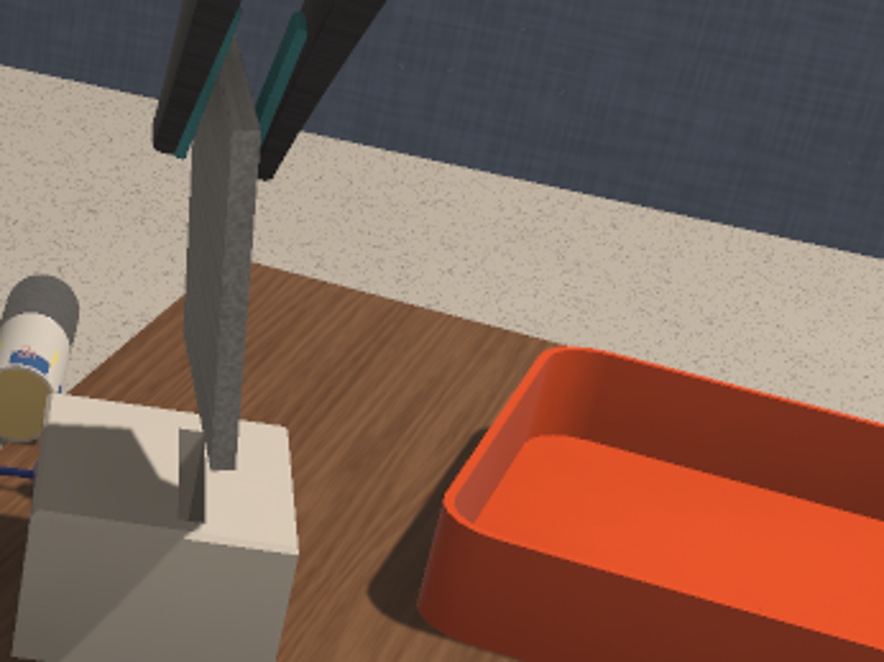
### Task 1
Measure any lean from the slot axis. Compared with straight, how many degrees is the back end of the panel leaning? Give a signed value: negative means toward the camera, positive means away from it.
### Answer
-15.4°
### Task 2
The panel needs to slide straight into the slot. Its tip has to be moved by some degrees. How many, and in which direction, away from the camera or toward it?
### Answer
15.4 degrees, toward the camera.
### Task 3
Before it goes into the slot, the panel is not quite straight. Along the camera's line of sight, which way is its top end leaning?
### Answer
Toward the camera
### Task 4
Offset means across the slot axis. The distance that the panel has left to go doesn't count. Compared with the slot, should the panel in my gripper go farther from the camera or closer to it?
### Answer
It should go farther from the camera.
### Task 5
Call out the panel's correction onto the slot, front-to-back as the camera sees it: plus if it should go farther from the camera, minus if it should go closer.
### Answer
+6.1 mm
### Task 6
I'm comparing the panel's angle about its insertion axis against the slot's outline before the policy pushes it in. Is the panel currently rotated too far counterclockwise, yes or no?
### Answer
Yes.
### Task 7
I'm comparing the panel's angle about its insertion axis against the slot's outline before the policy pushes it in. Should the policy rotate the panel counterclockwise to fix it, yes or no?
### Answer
No.
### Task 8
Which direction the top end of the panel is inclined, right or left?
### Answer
It is inclined to the left.
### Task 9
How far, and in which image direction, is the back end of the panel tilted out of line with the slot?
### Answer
5.8° to the left
